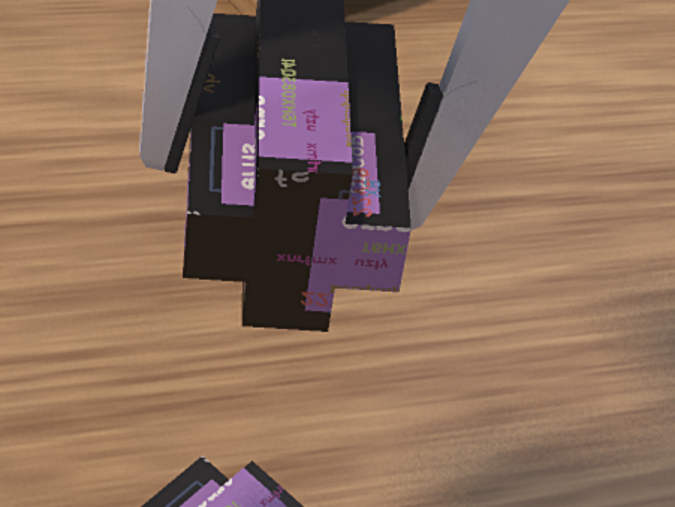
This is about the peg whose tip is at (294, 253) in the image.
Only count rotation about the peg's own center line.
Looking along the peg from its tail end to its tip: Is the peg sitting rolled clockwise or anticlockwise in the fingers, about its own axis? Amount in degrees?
clockwise, 13°
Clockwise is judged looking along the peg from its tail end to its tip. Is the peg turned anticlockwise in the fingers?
no
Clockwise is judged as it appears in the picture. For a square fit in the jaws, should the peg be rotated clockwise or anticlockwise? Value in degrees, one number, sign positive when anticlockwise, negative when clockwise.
-13
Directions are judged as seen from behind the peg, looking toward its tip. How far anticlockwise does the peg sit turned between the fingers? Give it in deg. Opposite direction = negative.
-13
